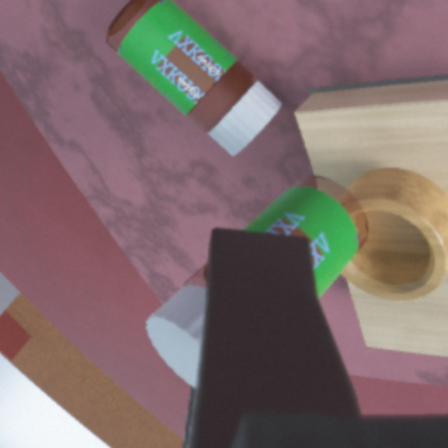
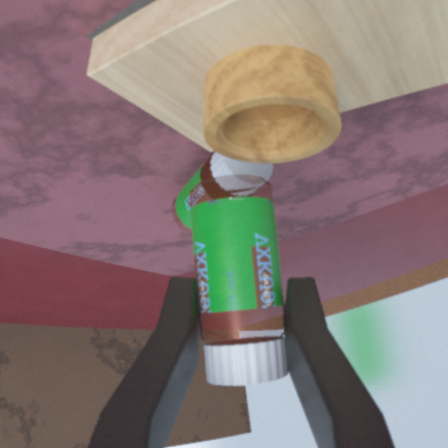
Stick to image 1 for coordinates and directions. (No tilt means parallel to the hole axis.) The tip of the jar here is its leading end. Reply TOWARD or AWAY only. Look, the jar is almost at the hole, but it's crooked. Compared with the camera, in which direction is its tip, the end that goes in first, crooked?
TOWARD
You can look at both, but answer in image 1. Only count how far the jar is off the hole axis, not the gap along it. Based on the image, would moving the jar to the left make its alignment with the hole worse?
Yes
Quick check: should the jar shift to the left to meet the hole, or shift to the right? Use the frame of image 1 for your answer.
It should shift to the right.
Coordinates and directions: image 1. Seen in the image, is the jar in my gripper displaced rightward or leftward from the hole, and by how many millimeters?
Leftward, 20.4 mm
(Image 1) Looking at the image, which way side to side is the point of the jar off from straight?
Right
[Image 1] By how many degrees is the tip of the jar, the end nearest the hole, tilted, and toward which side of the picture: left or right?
7° to the right
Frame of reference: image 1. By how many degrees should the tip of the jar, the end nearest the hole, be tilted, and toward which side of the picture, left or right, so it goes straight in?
7° to the left
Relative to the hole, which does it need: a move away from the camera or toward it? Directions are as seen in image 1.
away
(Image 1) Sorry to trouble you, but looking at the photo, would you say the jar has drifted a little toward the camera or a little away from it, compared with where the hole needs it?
toward
